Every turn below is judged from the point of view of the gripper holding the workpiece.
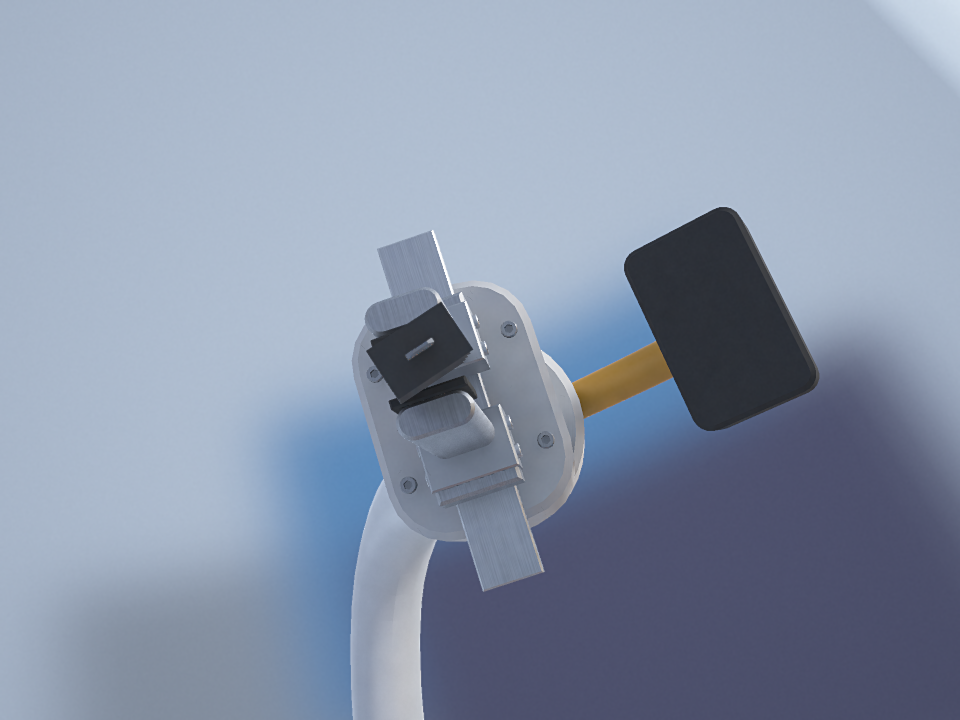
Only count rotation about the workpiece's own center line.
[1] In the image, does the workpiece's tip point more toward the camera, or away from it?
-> Toward
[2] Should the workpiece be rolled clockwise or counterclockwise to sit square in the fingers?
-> Counterclockwise
